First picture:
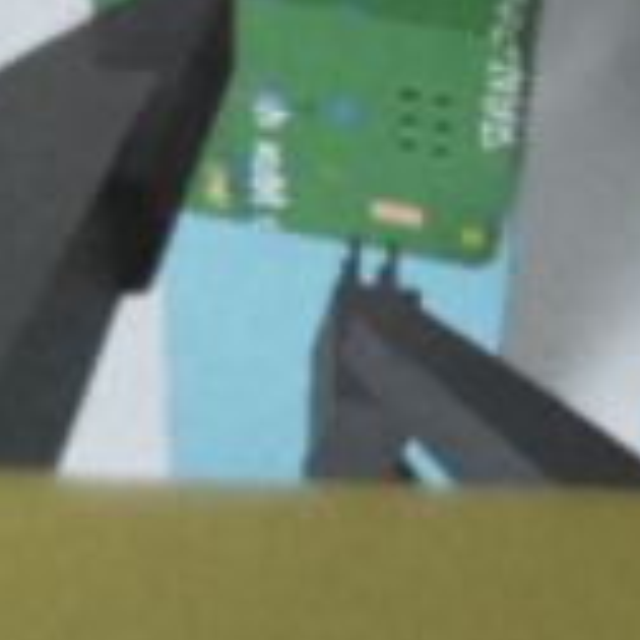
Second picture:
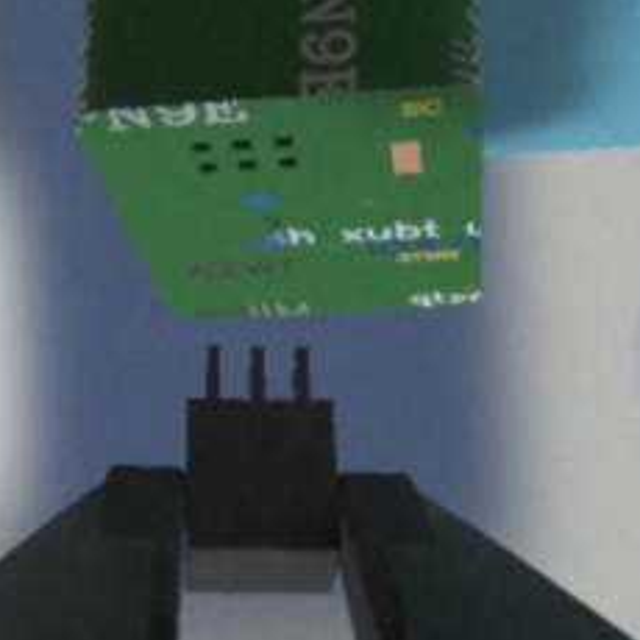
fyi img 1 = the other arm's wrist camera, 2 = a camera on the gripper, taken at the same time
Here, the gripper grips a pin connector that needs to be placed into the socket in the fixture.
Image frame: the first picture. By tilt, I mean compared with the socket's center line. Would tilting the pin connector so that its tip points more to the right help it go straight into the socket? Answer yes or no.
yes
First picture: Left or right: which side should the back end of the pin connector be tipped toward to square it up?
Left
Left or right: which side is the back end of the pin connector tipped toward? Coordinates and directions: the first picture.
Right
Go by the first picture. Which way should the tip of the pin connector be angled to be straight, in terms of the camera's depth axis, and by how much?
Away from the camera, 2°
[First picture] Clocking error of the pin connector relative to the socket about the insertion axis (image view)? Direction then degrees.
CW 11 deg
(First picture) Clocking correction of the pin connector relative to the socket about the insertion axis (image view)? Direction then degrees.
CCW 11 deg
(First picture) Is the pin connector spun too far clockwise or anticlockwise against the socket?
clockwise
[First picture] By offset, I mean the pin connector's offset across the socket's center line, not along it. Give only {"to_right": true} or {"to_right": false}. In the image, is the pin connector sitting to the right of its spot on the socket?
{"to_right": false}
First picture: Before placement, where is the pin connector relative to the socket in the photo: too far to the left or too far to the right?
It's too far to the left.
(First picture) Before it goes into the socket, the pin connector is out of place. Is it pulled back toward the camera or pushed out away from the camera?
Pushed out
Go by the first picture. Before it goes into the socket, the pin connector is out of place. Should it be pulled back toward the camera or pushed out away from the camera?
Pulled back
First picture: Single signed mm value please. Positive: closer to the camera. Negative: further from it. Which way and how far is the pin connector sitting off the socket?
-1.7
